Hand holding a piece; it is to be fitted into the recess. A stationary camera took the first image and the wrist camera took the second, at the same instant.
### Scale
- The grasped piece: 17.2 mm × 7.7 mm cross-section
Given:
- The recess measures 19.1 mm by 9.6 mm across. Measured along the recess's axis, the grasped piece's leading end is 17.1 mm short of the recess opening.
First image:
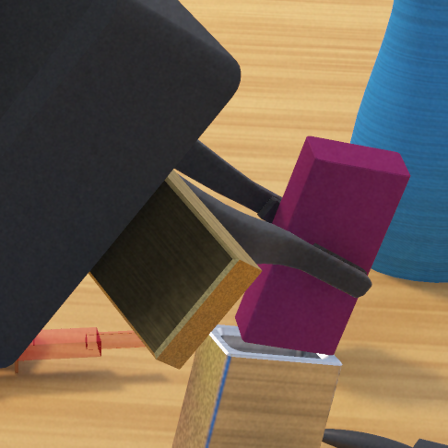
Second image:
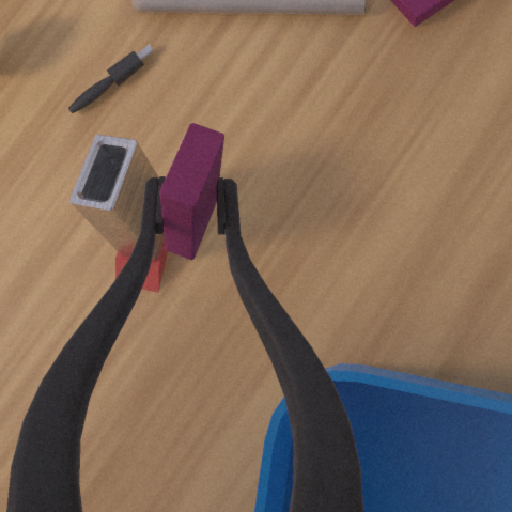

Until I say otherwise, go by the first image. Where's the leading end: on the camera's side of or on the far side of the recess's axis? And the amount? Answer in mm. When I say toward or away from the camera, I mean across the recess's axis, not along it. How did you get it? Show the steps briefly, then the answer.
The first image: leading end at [284, 336], recess at [272, 343]
The second image: leading end at [191, 225], recess at [103, 170]
Let g be the gap along the axis, d the offset away from the first image's camera, and s the offset to the right in the first image
s ≈ 1.7 mm
In the first image it looks 1.7 mm out along the axis: 0.94 g + 0.34 d = 1.7
In the second image it looks -24.7 mm out along the axis: 0.57 g + 0.81 d + 0.14 s = -24.7
Solving: g = 17.4 mm, d = -43.0 mm
Answer: 43.0 mm to the camera's side
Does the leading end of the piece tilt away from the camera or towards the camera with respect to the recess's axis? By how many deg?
12° away
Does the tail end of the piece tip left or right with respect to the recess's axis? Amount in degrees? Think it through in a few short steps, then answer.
Leading end at [284, 336]
30 mm back along its center line: [343, 193]
If it were straight, that would be at [326, 173]
The difference has a component of 20.9 px right
At about 5.98 px/mm, that's 20.9 / 5.98 = 3.5 mm
Its tail end leans asin(3.5 / 30) = 7° that way, so its leading end points left
Answer: 7° right
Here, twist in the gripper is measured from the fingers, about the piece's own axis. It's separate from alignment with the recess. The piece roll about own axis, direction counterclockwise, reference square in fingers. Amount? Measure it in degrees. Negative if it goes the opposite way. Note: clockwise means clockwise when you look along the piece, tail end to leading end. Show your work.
Across its leading end, its midline runs from [238, 329] to [329, 343]
Square in the fingers, that would run from [244, 340] to [322, 332]
So it's rolled about 21° clockwise
Answer: -21
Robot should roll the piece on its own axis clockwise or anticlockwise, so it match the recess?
anticlockwise
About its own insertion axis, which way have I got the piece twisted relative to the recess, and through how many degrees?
Clockwise, through 5 degrees.
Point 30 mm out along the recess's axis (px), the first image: [309, 198]
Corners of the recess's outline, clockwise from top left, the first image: [219, 329], [307, 337], [326, 357], [236, 349]
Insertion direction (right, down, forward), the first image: [-0.22, 0.94, 0.27]
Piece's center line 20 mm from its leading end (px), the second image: [192, 195]
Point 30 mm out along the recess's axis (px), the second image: [63, 119]
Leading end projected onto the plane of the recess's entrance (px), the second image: [205, 248]
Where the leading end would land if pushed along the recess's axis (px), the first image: [260, 425]
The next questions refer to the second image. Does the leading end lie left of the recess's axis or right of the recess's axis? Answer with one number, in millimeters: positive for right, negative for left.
32.8
